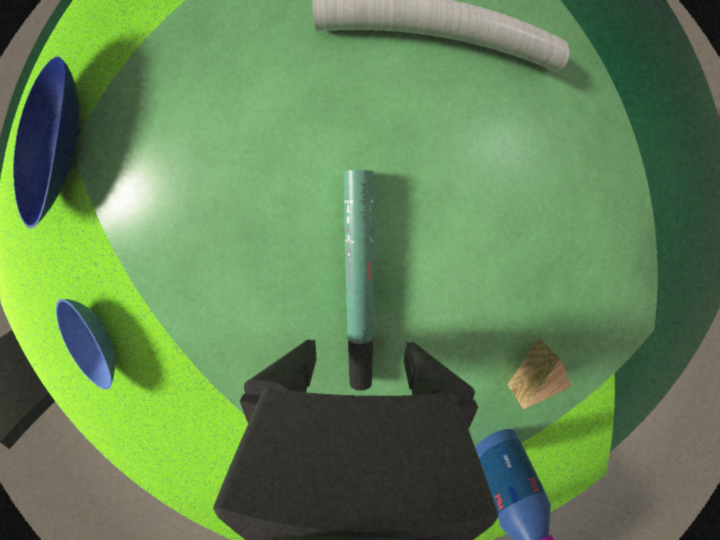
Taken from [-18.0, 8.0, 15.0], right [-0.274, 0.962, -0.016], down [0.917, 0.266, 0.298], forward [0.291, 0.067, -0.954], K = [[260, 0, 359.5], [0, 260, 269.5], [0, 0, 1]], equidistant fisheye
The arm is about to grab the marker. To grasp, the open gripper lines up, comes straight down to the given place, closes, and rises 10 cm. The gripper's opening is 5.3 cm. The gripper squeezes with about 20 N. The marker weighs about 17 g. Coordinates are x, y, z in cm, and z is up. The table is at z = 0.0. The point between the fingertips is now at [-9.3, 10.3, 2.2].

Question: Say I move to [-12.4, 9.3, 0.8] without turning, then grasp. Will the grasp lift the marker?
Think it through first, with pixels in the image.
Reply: Open fingertips: [315, 290] and [404, 292]
Their height above the table: 0.8 cm
Way in: clear.
The fingers overlap it by 0.8 cm from their tips.
Width at the pads: 1.5 cm
Once gripped, the pads press on it about 5° from head-on.
Weight: about 17 g
Center of mass: [359, 294], 0.2 cm horizontally from the middle of where it's gripped
The pads can hold that.
Answer: Yes
